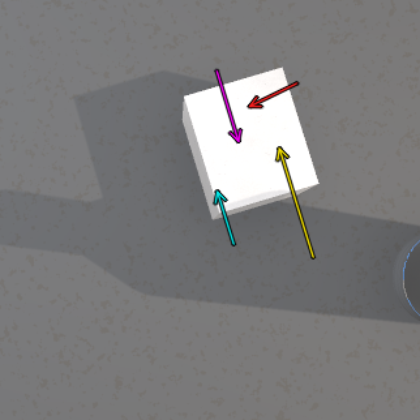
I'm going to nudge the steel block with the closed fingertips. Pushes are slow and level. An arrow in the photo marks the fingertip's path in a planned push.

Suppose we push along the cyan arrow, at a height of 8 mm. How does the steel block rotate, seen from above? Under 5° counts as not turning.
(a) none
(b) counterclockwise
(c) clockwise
c
